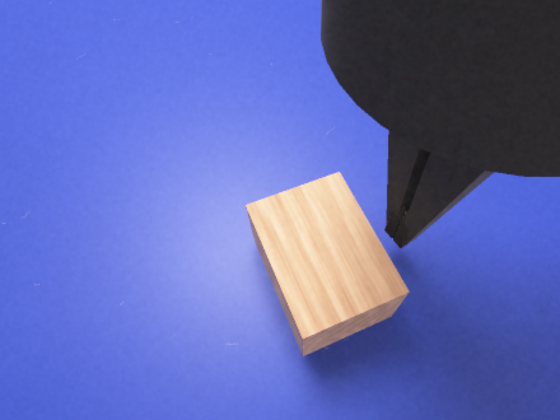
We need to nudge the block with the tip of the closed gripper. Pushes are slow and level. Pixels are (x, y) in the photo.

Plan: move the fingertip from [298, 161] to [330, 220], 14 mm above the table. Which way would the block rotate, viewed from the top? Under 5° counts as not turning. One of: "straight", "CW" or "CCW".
CW
